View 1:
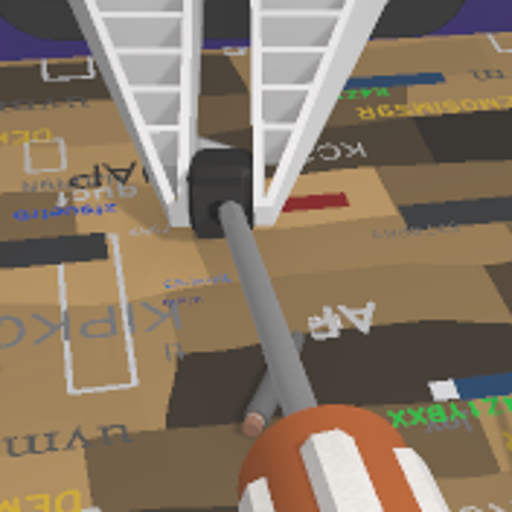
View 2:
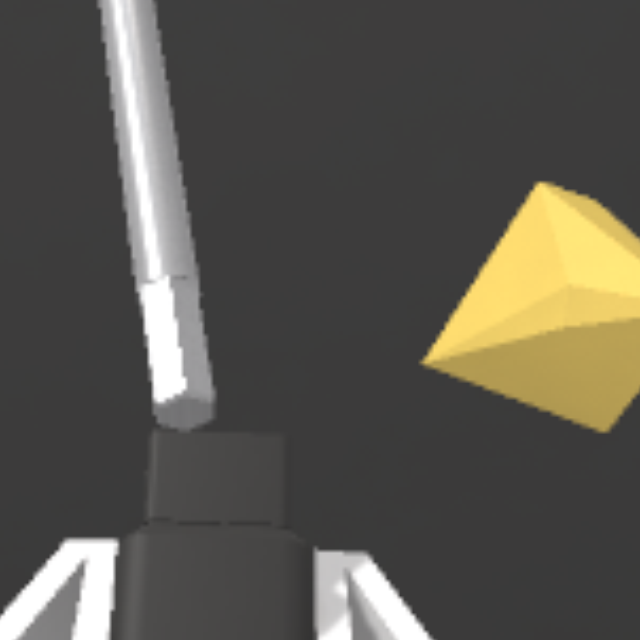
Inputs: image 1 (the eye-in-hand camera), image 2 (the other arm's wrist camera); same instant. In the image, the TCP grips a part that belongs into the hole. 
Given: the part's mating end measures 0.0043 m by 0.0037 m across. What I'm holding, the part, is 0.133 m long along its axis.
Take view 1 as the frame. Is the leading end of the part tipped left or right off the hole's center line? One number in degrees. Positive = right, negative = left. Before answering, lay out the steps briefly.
Leading end at (230, 211)
50 mm back along its center line: (275, 339)
If it were straight, that would be at (214, 312)
The difference has a component of 65.7 px right
At about 7.53 px/mm, that's 65.7 / 7.53 = 8.7 mm
Its tail end leans asin(8.7 / 50) = 10° that way, so its leading end points left
=> -10
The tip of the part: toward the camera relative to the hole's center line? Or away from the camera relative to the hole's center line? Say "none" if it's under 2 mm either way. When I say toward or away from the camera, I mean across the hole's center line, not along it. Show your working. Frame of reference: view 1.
View 1: leading end at (230, 211), hole at (218, 212)
View 2: leading end at (185, 413), hole at (219, 470)
Let g be the gap along the axis, d the offset away from view 1's camera, and s the offset to the right in view 1
s ≈ 1.9 mm
In view 1 it looks -0.5 mm out along the axis: 0.27 g + 0.96 d - 0.02 s = -0.5
In view 2 it looks 3.5 mm out along the axis: 0.86 g - 0.49 d - 0.12 s = 3.5
Solving: g = 3.5 mm, d = -1.5 mm
=> none
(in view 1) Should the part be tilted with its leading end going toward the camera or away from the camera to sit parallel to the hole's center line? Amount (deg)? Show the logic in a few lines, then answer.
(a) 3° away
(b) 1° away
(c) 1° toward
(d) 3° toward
Leading end at (230, 211)
50 mm back along its center line: (275, 339)
If it were straight, that would be at (214, 312)
The difference has a component of 17.5 px away from the camera
At about 6.99 px/mm, that's 17.5 / 6.99 = 2.5 mm
Its tail end leans asin(2.5 / 50) = 3° that way, so its leading end points toward the camera
=> a
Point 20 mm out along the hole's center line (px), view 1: (212, 246)
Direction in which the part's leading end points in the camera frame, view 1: [-0.25, -0.52, 0.82]
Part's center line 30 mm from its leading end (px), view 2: (140, 97)
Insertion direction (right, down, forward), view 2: [-0.05, 0.79, -0.61]
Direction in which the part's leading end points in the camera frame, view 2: [0.11, 0.73, -0.68]
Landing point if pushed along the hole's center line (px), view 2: (183, 461)
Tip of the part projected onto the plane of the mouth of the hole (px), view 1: (231, 206)
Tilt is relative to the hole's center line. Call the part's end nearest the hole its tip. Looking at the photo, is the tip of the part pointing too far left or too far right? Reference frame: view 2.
It's pointing too far right.
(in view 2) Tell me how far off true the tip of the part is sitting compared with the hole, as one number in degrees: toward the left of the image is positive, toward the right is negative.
-9°
